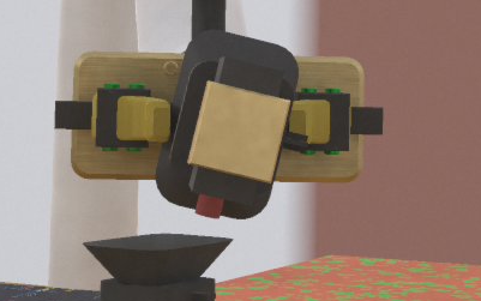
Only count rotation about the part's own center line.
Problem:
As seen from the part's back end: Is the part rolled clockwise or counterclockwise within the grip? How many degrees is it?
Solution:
Counterclockwise, 12.3°
